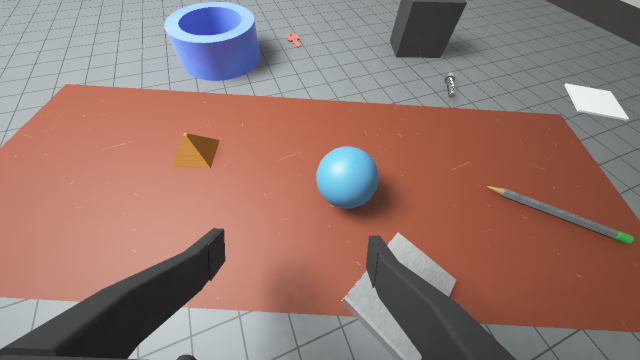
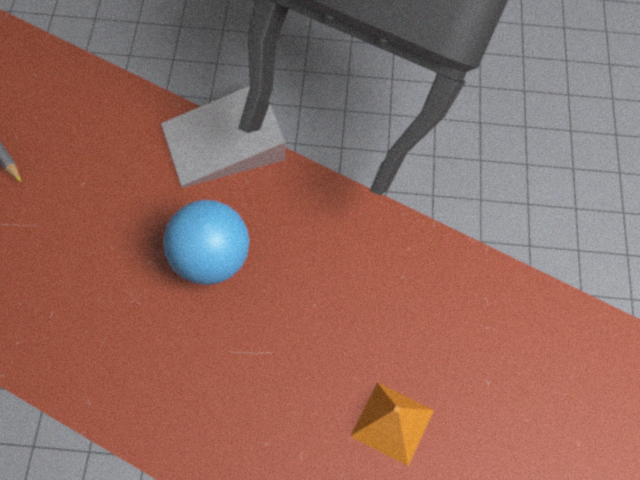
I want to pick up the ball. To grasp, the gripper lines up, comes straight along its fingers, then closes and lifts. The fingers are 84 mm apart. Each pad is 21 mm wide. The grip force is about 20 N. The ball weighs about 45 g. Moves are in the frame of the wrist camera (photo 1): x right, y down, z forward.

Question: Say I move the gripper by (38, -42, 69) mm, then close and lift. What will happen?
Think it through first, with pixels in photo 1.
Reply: Open fingertips: (299, 175) and (394, 180)
Their height above the table: 19 mm
Way in: clear.
The fingers overlap it by 33 mm from their tips.
Width at the pads: 52 mm
Once gripped, the pads press on it head-on.
Weight: about 45 g
Center of mass: (347, 177)
The pads can hold that.
Answer: It's held firmly, and lifts cleanly.

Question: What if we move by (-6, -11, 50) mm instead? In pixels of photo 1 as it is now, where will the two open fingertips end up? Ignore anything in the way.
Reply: (243, 214) and (347, 219)

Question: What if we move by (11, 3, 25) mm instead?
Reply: (255, 238) and (376, 244)

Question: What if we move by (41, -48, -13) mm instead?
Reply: (292, 162) and (449, 170)

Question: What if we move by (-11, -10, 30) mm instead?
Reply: (226, 219) and (343, 224)
